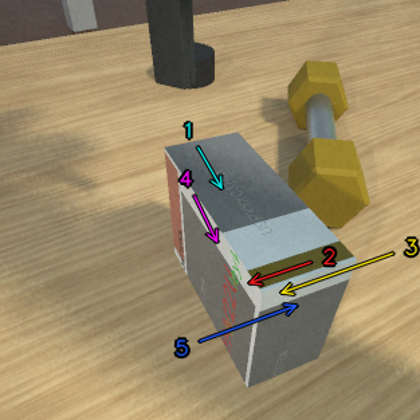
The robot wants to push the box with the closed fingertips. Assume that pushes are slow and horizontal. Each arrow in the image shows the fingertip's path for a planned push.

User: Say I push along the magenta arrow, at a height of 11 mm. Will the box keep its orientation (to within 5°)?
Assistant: Yes.
